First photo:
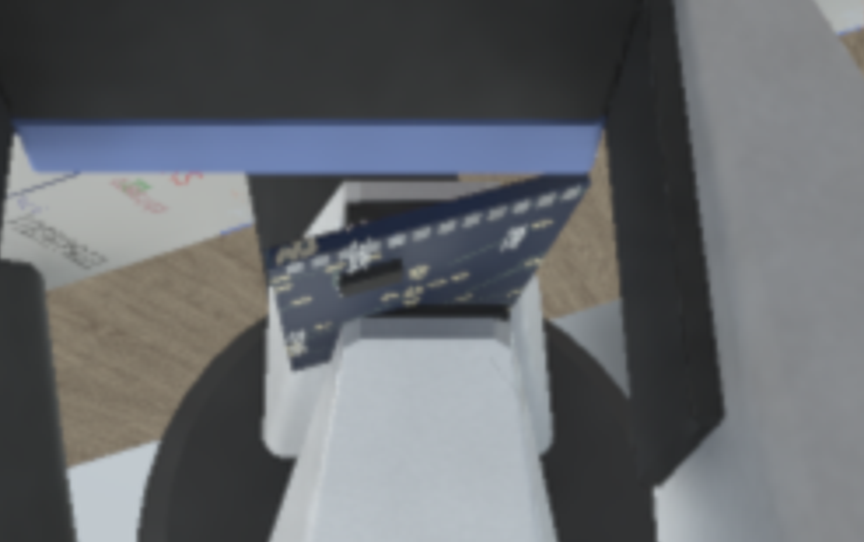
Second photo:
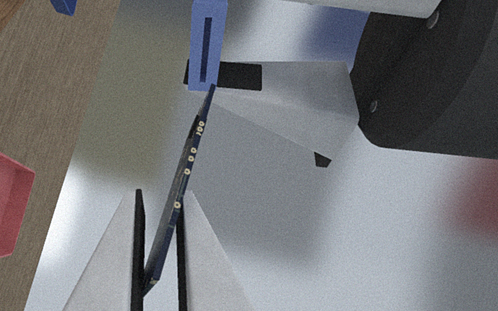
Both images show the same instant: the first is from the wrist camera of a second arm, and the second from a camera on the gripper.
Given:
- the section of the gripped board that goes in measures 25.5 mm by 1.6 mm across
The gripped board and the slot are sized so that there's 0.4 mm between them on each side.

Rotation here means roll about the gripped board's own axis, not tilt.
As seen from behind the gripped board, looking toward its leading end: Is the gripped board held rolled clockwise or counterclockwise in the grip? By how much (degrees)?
clockwise, 15°
